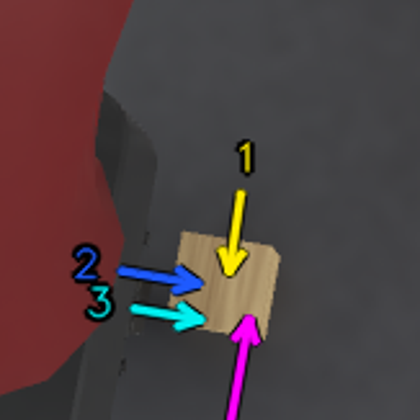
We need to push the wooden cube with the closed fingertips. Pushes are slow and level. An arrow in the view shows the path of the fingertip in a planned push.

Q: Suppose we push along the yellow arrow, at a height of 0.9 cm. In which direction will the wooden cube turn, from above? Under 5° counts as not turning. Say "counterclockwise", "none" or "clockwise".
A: none
